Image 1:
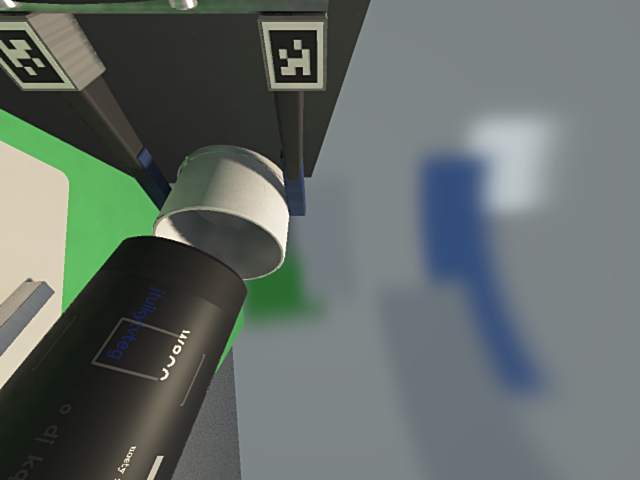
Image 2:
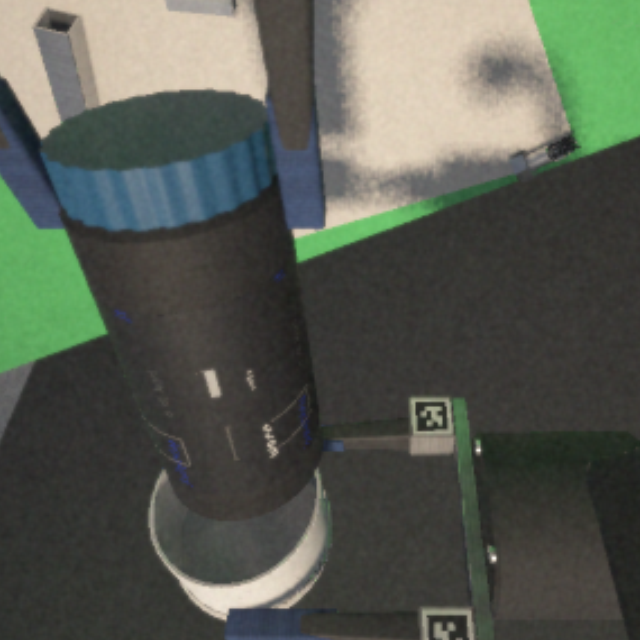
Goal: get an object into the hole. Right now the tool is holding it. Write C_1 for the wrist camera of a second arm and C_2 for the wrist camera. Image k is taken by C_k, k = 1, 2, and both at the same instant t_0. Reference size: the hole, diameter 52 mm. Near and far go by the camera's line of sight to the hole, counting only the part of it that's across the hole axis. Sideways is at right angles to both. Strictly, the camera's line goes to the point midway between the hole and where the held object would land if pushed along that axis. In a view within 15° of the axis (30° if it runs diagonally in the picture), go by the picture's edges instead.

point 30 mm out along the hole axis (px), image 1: (202, 318)
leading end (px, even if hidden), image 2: (248, 453)
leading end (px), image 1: (190, 269)
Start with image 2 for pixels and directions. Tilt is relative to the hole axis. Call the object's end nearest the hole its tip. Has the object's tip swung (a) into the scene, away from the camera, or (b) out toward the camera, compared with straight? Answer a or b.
b
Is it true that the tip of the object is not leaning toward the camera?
No
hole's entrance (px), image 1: (222, 251)
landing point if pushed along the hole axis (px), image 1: (199, 244)
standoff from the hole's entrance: 12.2 mm
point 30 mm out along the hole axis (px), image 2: (216, 453)
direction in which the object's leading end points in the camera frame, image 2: [0.05, 0.82, 0.57]
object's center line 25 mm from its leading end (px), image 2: (233, 399)
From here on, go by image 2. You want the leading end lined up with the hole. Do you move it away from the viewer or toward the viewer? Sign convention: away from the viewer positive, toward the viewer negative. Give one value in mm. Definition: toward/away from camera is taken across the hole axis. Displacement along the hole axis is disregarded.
-4.5
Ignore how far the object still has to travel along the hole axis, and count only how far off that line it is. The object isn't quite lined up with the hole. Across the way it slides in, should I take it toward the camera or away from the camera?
toward
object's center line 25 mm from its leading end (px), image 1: (153, 333)
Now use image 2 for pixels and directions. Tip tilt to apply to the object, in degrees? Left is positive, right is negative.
-4.7°
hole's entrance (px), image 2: (236, 494)
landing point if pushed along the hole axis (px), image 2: (254, 469)
